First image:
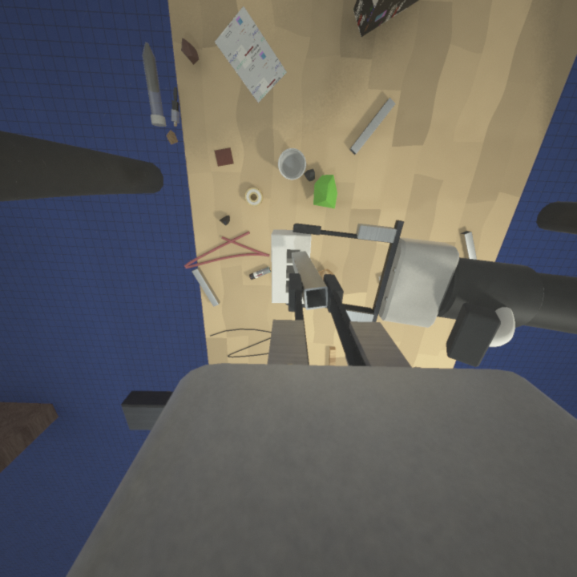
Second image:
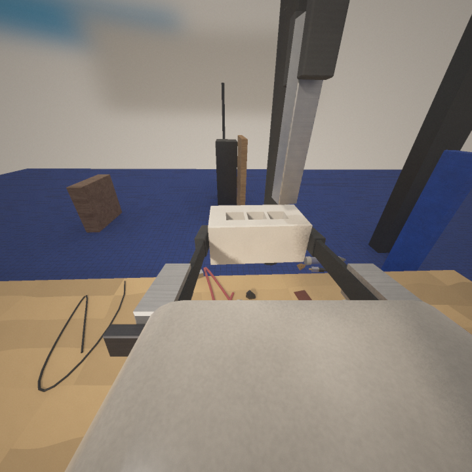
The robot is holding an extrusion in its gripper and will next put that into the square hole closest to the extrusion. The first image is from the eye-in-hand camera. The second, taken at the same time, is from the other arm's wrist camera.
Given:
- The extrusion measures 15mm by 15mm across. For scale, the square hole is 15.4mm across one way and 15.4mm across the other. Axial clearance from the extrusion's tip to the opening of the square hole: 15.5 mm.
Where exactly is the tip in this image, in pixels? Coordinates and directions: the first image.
[299, 258]

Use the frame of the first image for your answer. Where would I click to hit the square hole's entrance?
[293, 256]

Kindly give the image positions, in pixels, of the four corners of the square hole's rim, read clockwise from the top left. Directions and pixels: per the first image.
[286, 249], [300, 249], [300, 263], [286, 263]

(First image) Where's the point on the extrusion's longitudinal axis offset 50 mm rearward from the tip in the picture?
[306, 274]

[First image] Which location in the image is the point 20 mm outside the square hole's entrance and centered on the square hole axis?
[293, 261]

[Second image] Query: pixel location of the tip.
[283, 200]

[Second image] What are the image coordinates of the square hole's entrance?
[277, 215]

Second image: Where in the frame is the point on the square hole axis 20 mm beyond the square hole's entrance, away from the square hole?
[280, 192]

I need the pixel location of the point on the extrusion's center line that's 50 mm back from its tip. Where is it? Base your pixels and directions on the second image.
[296, 126]

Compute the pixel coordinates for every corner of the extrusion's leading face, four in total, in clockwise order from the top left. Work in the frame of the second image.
[271, 196], [288, 195], [296, 203], [278, 204]

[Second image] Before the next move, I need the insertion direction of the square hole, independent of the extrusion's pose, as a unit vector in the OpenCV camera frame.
[-0.01, 0.86, 0.51]

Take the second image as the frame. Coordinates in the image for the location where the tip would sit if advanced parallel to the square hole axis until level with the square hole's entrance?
[281, 218]

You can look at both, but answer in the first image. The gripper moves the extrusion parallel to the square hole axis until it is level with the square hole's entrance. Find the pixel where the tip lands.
[298, 255]

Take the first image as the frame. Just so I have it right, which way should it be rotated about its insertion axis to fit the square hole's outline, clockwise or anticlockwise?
Clockwise

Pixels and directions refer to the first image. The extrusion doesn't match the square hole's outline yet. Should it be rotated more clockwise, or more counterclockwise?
It should be rotated more clockwise.

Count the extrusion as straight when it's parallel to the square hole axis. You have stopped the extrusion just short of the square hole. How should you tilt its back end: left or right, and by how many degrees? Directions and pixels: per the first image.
Left, 4°

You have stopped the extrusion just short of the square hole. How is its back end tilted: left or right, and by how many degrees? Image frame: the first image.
Right, 4°

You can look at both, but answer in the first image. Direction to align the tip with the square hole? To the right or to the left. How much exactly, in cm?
left, 0.6 cm

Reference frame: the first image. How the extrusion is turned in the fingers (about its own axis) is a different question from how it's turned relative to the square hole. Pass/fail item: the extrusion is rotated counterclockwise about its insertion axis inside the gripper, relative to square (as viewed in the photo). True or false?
True

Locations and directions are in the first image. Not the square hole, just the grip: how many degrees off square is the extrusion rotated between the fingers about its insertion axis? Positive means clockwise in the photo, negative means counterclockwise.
-8°

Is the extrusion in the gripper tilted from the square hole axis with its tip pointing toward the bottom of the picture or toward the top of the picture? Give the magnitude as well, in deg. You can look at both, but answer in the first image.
0°

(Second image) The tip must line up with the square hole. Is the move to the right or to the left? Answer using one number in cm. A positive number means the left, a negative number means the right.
+0.3

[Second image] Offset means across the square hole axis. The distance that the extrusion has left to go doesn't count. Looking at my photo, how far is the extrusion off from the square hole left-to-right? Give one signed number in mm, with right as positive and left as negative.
+3 mm
